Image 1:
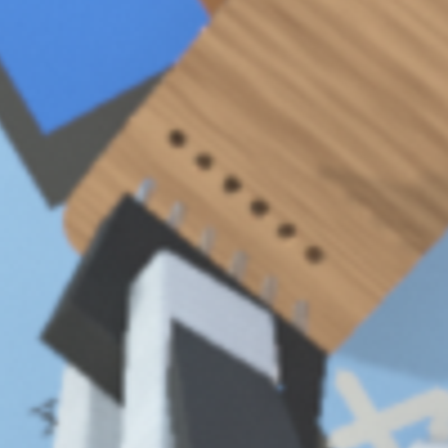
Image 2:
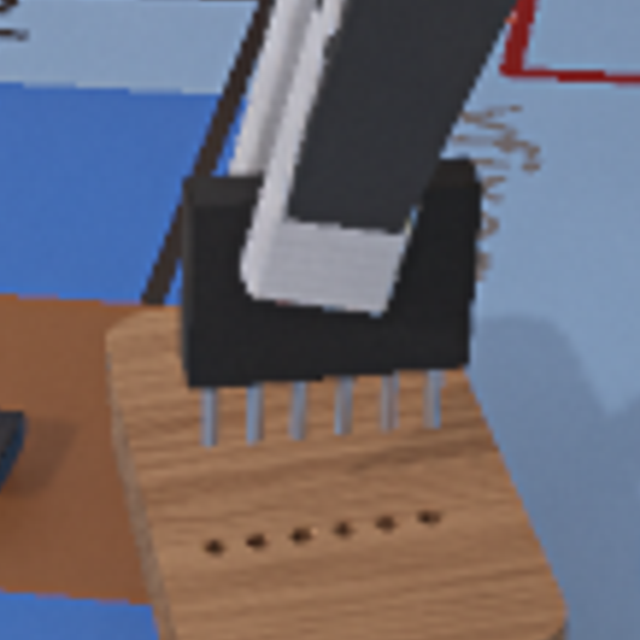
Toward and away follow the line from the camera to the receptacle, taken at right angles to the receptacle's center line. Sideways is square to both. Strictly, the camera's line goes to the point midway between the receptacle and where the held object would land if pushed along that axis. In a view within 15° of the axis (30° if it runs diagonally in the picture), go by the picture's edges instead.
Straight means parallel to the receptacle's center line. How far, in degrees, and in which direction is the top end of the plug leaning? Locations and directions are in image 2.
3° to the right
